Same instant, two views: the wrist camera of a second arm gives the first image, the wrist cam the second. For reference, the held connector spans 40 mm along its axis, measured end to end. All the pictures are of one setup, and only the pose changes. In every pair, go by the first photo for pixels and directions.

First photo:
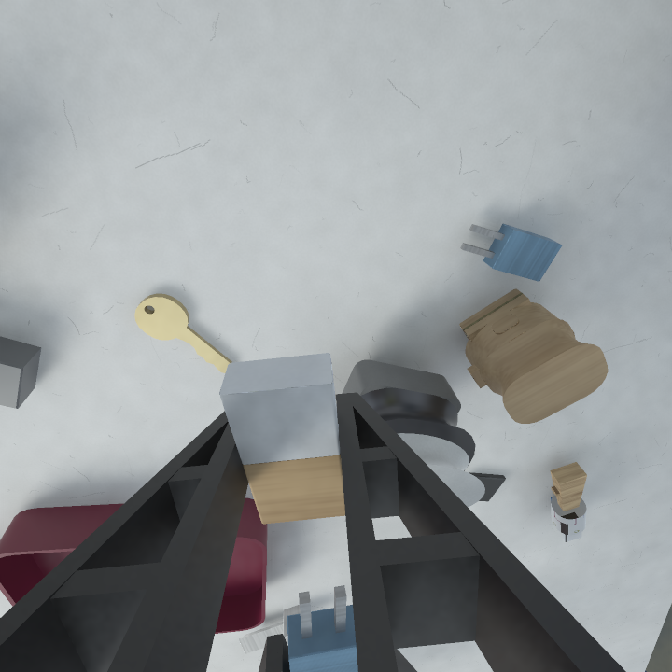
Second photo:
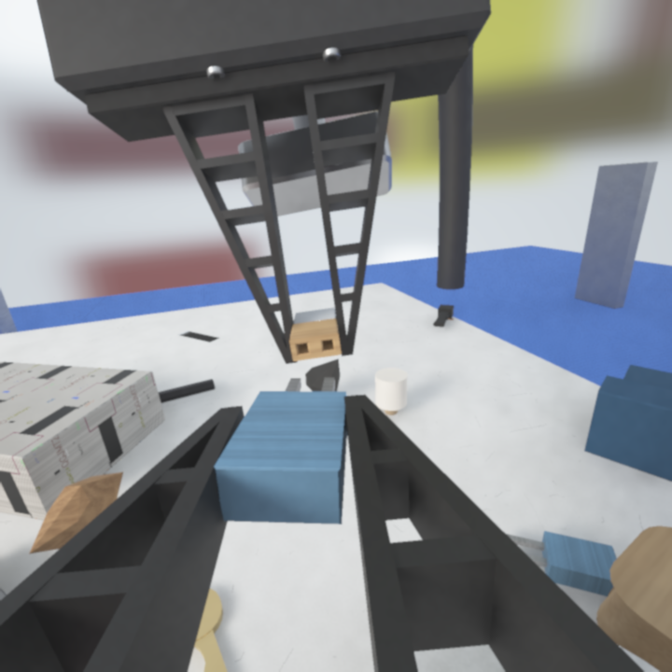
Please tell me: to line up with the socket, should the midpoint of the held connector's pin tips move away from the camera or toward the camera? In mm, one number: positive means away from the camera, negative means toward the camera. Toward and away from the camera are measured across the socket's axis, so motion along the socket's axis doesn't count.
2.8

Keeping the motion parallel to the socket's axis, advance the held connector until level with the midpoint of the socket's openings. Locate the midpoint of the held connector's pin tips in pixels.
(305, 515)

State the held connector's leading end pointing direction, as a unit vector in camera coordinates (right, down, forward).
[0.00, -0.88, -0.47]

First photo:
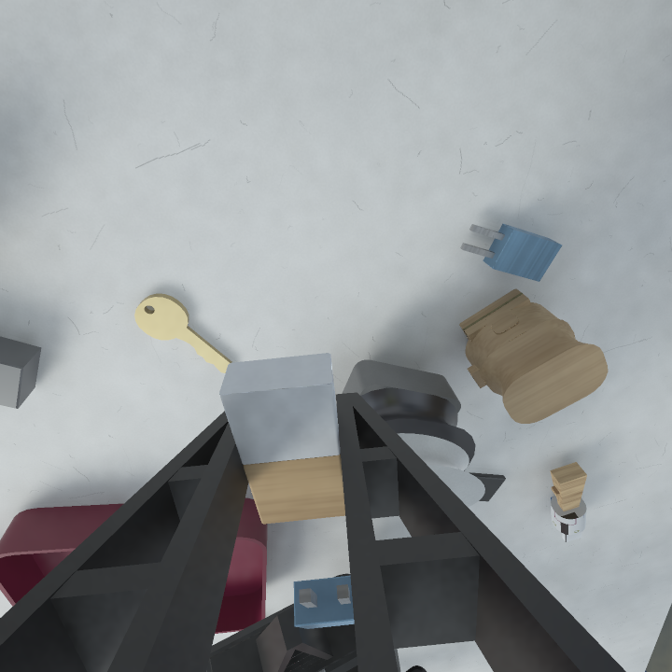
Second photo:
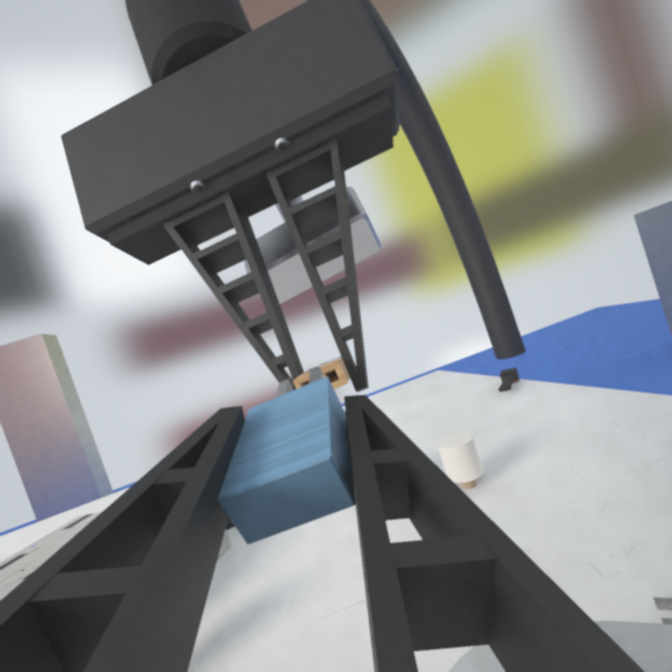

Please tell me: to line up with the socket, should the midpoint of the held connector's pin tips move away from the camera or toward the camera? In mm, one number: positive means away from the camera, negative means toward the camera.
4.7

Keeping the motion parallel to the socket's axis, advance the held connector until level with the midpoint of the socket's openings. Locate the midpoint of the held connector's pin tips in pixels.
(309, 524)

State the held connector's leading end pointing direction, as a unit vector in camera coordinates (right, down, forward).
[-0.07, -0.62, -0.78]

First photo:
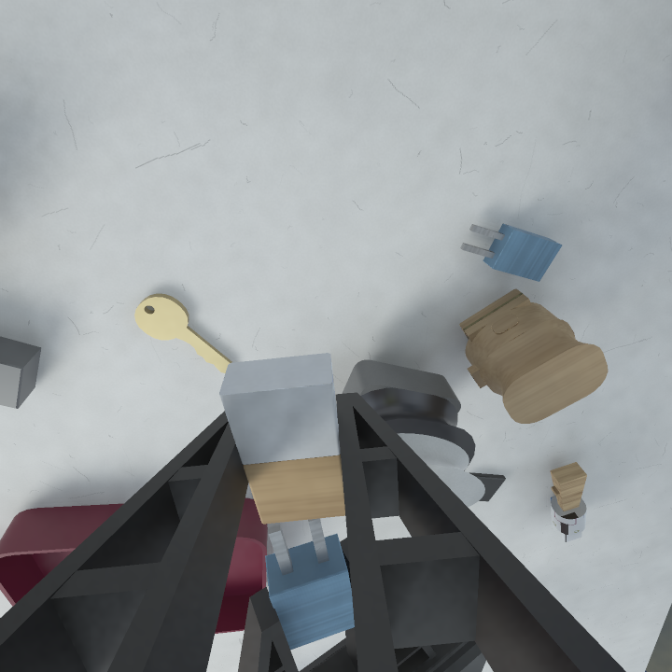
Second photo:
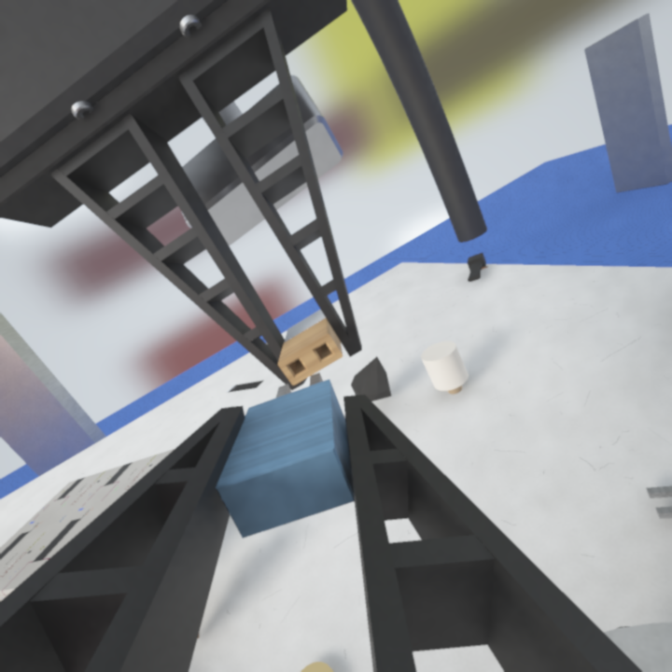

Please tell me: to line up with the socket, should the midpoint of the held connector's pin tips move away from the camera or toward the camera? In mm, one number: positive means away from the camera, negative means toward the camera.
-2.1

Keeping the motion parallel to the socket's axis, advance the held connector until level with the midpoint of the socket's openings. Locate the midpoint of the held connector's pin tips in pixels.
(287, 496)

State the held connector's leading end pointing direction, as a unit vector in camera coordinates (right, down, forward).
[-0.12, -0.86, -0.50]

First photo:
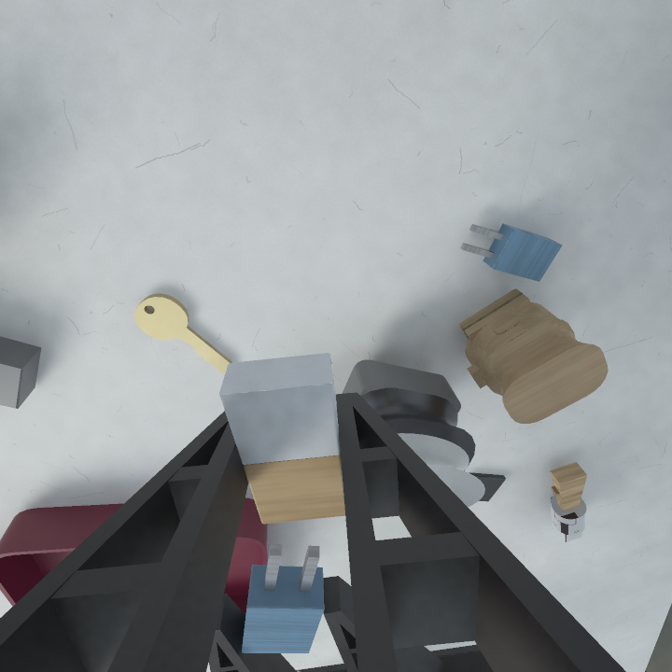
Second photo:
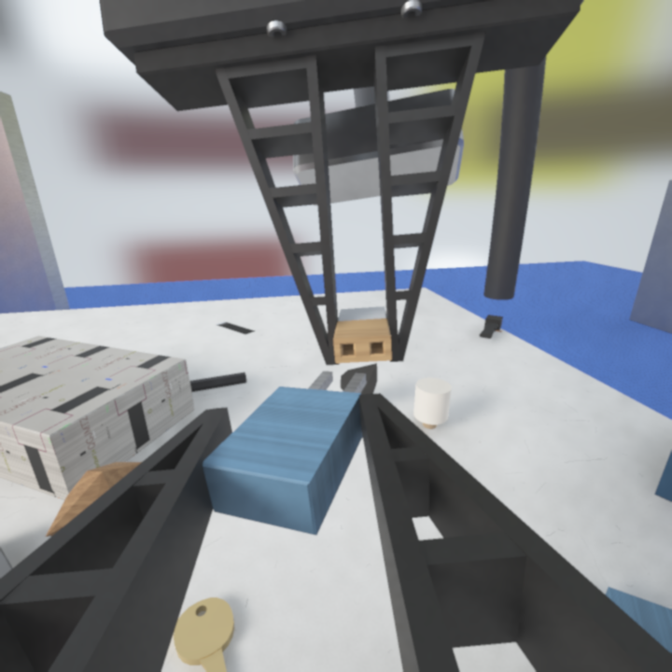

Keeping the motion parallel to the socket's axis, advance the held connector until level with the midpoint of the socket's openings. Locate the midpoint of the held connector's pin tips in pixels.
(282, 502)

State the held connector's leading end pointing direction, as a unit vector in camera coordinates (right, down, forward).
[0.17, -0.83, -0.53]
